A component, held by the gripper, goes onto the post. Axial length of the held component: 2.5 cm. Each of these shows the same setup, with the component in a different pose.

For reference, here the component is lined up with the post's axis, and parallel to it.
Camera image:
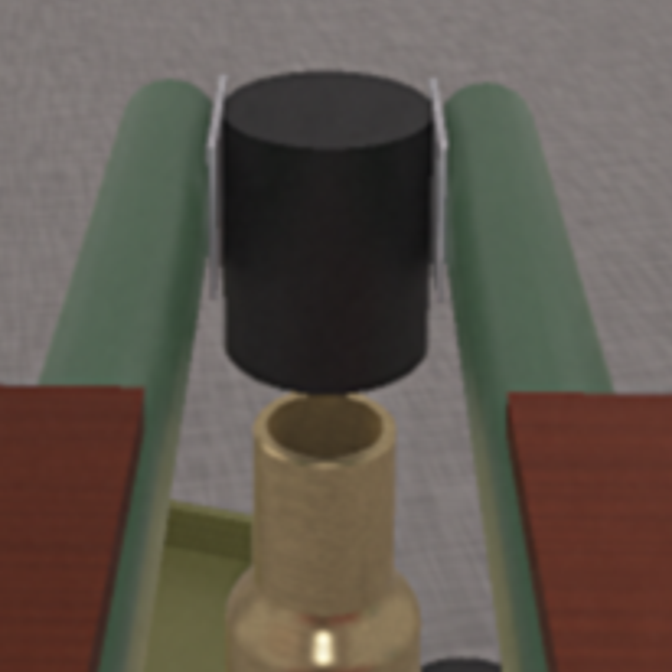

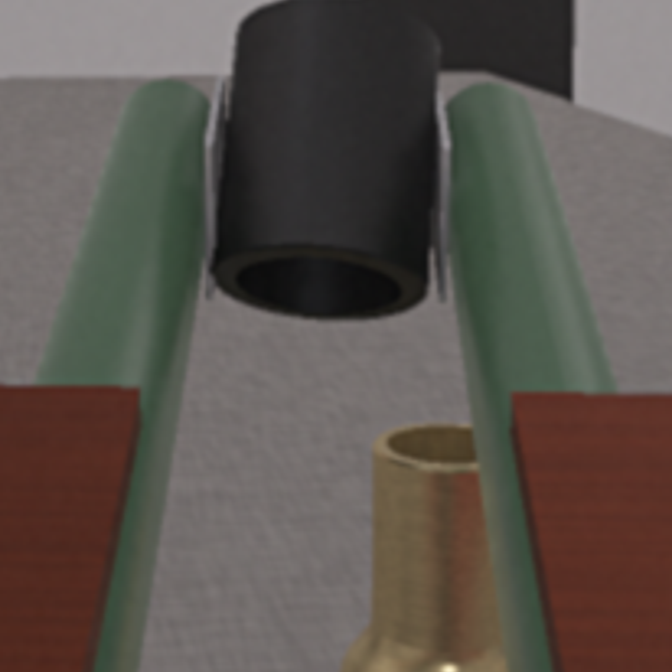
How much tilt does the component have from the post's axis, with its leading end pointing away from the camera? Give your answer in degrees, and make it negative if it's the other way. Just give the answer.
-31.6

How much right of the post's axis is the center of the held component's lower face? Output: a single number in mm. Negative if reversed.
-12

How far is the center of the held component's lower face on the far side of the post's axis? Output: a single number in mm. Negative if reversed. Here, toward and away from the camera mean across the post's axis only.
-6
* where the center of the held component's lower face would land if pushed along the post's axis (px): [317, 463]
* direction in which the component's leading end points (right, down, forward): [-0.08, 0.85, -0.53]
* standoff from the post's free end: 16 mm

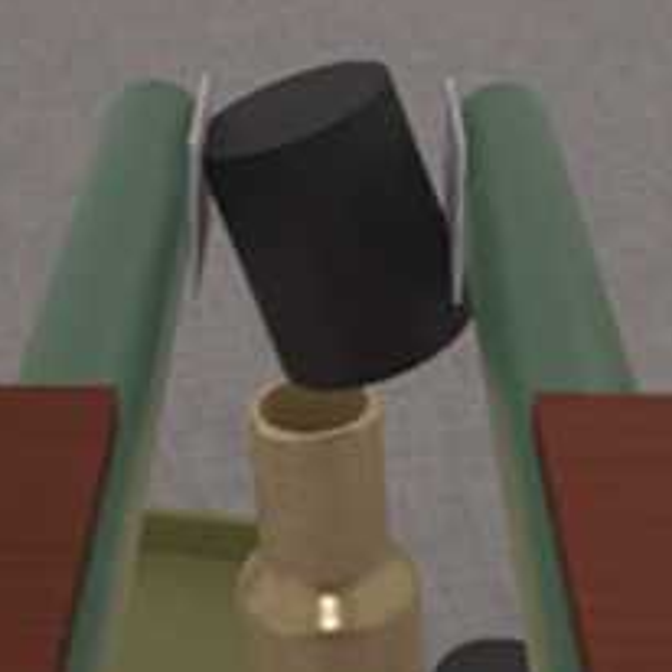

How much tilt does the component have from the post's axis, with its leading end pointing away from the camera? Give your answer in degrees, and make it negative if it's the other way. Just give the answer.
-1.9

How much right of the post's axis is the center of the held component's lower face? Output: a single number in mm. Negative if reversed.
7

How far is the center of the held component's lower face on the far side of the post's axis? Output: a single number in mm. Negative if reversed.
-12
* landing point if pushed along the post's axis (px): [389, 461]
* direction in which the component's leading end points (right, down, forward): [0.35, 0.92, 0.18]
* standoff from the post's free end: 14 mm

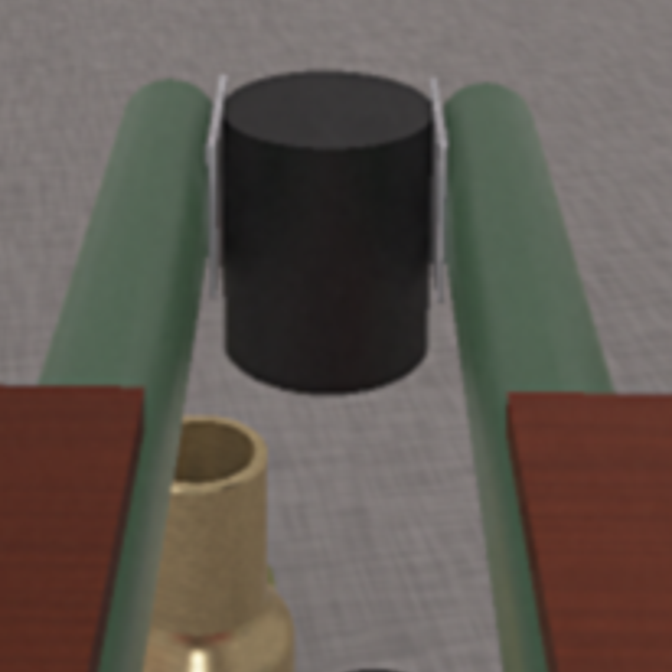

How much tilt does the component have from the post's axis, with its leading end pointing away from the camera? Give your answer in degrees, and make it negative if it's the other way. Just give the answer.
0.0

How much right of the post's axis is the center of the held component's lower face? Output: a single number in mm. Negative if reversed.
13

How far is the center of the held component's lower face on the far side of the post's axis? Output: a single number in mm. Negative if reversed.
-5
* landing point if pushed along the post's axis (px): [324, 480]
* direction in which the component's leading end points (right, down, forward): [0.00, 0.97, 0.24]
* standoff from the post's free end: 15 mm

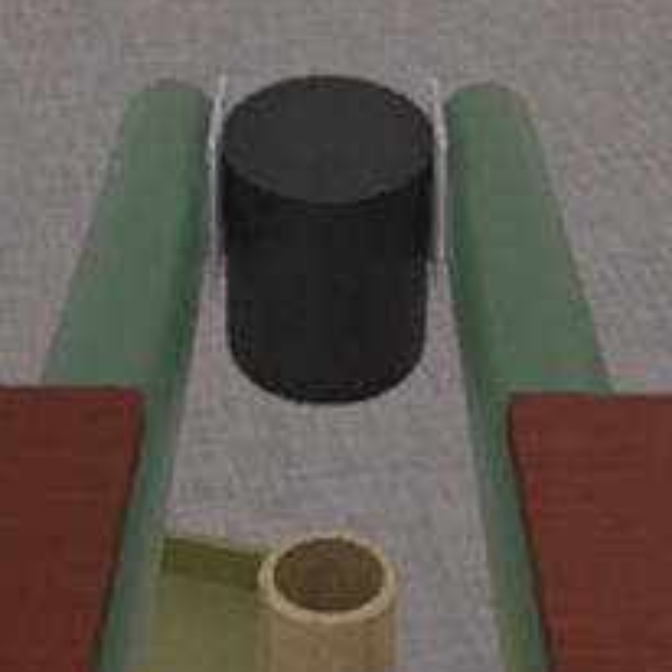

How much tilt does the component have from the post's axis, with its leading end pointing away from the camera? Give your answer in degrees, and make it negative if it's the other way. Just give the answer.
10.8

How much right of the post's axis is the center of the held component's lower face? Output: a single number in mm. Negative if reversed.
0

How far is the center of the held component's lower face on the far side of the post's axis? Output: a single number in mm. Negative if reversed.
3
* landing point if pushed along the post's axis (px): [324, 552]
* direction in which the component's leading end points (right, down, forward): [0.00, 0.88, 0.47]
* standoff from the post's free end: 26 mm

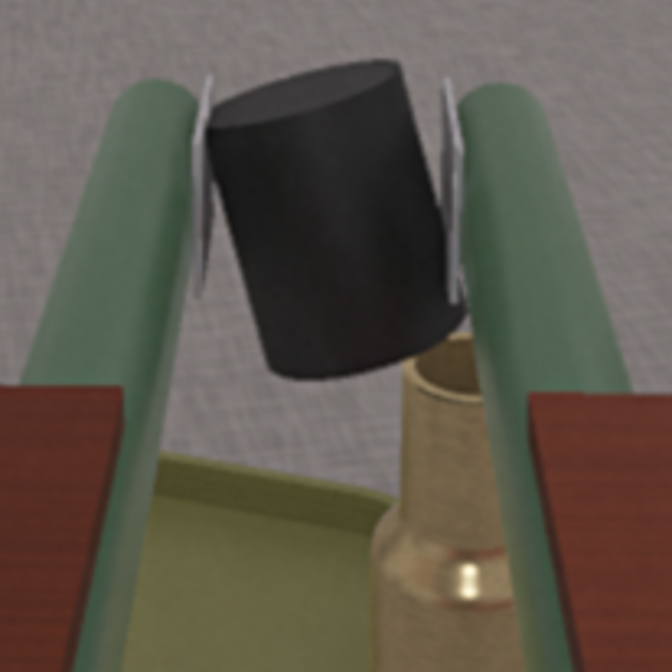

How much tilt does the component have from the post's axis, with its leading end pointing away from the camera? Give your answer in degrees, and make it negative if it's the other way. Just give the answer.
-8.9

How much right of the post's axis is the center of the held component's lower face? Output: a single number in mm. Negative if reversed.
-10

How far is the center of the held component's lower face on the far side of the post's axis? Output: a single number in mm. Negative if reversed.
-10
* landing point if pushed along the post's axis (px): [366, 412]
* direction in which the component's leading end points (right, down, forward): [0.27, 0.96, 0.07]
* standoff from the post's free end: 8 mm
